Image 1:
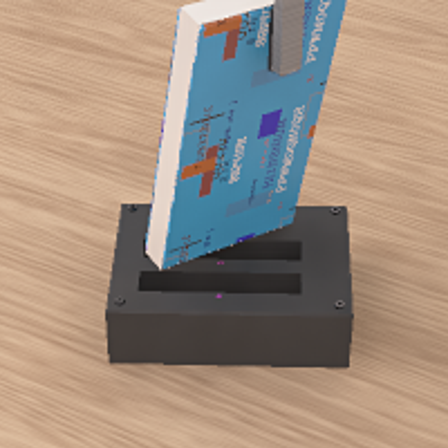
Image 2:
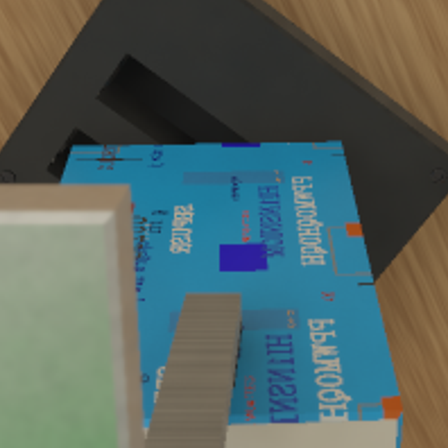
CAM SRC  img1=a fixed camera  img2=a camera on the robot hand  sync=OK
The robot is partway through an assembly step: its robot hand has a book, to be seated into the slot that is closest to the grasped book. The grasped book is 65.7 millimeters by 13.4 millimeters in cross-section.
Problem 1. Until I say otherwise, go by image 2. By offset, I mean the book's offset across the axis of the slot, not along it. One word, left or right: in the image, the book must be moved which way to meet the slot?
right
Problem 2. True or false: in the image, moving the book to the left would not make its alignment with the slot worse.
False
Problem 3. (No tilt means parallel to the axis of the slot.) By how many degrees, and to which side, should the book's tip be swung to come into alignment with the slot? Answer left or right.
3 degrees, right
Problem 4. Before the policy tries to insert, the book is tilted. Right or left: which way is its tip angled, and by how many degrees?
Left, 3 degrees
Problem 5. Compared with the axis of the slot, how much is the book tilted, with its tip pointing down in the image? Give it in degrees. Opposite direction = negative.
-10
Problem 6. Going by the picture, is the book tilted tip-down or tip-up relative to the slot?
tip-up
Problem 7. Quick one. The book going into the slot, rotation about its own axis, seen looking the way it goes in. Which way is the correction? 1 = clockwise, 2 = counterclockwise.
1
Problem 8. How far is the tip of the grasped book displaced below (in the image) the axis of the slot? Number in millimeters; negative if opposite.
1
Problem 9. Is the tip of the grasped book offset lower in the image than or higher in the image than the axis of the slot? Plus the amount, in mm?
1 mm lower
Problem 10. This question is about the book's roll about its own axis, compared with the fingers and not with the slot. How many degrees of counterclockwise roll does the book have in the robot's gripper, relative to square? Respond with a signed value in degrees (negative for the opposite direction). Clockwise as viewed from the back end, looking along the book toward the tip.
0
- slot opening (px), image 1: (221, 249)
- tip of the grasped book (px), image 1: (219, 237)
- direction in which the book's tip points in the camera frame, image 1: [-0.12, 0.60, 0.79]
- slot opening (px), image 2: (219, 154)
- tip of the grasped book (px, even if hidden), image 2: (208, 166)
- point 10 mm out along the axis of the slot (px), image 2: (216, 163)
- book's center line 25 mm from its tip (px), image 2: (206, 212)
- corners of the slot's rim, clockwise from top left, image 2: (126, 52), (339, 207), (306, 249), (95, 98)
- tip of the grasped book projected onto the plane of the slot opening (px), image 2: (211, 159)
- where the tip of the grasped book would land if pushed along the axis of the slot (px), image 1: (219, 252)
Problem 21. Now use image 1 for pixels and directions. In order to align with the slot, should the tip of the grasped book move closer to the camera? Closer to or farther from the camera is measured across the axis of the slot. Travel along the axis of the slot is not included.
no
